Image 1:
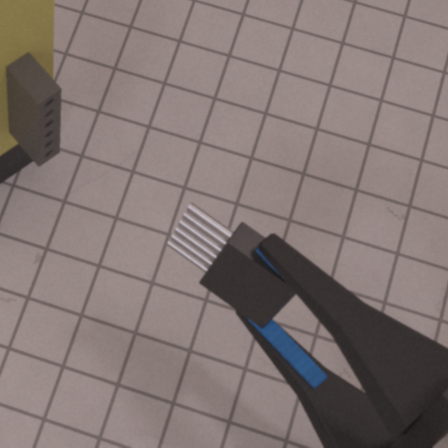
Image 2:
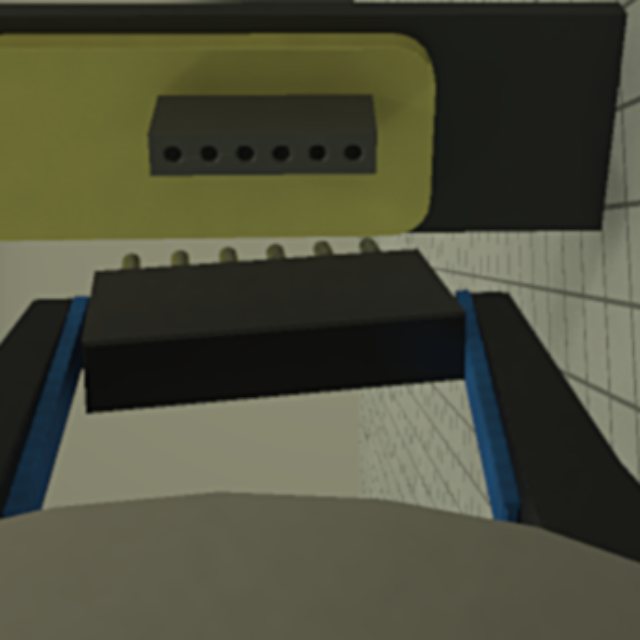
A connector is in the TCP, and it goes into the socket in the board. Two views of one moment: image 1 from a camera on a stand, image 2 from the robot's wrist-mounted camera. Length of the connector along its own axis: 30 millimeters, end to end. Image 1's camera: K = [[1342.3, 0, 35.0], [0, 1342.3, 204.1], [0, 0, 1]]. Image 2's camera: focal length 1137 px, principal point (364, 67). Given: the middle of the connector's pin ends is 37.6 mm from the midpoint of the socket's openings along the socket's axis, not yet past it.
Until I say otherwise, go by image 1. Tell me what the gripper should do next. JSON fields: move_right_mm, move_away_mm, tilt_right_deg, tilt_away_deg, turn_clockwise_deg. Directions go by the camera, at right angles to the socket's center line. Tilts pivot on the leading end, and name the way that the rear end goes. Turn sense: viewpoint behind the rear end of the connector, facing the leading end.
{"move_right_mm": -7.9, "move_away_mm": -2.8, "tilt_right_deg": -13, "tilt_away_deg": -12, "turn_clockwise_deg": 0}
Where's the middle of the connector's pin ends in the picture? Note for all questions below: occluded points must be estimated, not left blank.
(178, 224)
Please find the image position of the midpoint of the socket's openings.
(49, 129)
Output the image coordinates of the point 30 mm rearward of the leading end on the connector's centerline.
(286, 301)
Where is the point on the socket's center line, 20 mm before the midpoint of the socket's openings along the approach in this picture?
(102, 189)
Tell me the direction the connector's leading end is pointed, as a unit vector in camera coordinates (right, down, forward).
[-0.80, -0.58, 0.14]
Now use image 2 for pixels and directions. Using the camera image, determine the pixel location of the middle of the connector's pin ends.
(251, 254)
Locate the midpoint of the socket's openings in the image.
(263, 154)
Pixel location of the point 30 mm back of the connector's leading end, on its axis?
(280, 362)
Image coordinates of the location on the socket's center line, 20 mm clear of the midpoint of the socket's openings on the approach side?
(258, 231)
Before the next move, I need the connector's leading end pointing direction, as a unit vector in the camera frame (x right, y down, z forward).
[-0.18, -0.14, 0.98]
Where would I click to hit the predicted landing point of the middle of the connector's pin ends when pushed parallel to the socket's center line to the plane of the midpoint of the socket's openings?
(262, 100)
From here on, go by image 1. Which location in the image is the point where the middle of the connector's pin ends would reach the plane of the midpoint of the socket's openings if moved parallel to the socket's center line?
(77, 110)
